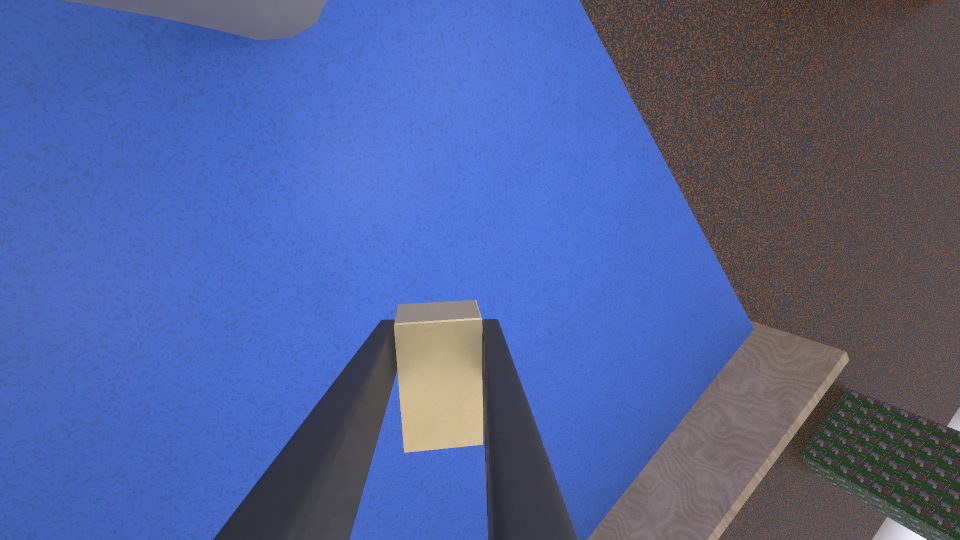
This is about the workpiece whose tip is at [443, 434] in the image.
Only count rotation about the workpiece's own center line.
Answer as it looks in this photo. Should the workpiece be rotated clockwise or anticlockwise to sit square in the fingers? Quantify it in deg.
Clockwise, 6°
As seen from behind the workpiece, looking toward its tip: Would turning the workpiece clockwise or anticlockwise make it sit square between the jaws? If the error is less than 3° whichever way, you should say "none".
Clockwise
